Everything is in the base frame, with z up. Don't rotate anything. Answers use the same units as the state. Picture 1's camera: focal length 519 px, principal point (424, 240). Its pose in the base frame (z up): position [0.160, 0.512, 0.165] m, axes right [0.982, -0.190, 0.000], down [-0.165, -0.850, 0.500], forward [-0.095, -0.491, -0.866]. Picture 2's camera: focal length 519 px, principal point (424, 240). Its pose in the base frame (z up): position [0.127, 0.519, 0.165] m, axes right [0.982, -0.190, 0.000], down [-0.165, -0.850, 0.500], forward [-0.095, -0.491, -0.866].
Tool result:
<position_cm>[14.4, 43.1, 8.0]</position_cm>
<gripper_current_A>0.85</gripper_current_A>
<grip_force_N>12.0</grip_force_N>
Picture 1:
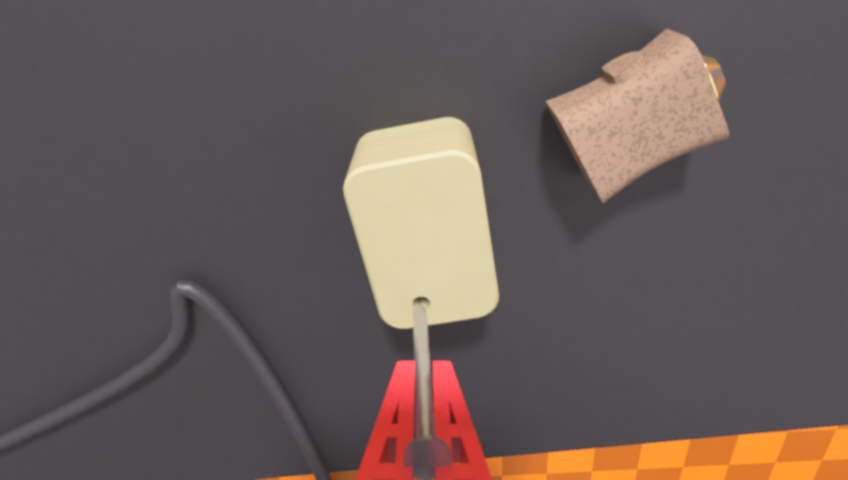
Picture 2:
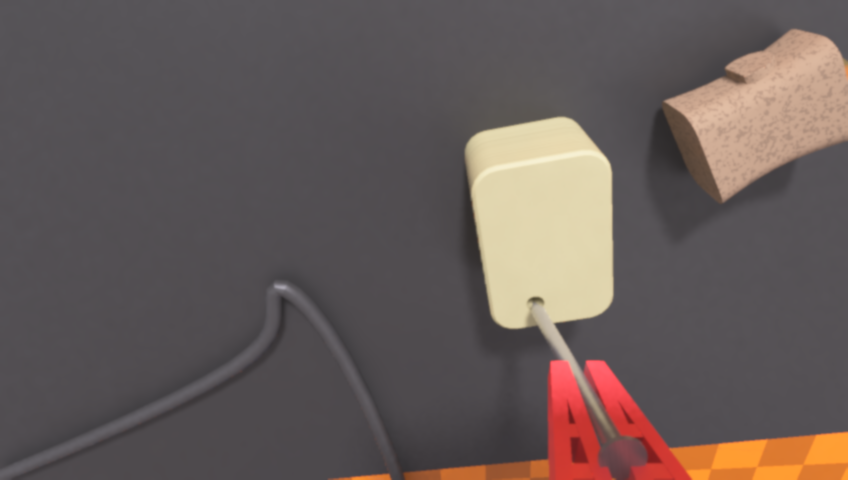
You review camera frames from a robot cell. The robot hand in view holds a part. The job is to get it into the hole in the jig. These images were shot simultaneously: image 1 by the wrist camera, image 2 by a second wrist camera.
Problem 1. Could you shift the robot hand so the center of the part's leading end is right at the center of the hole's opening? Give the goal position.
[14.5, 43.1, 8.0]
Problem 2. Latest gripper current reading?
0.85 A
